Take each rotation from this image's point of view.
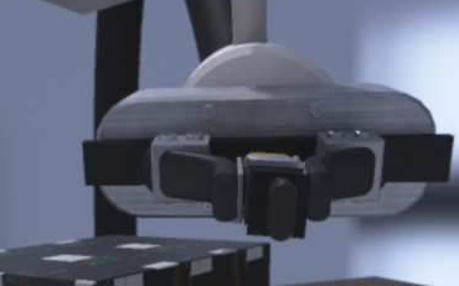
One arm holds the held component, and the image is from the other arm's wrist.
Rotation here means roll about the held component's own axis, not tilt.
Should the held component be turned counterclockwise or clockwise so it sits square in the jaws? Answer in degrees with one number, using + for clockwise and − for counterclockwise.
-4.2

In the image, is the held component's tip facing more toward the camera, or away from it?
toward
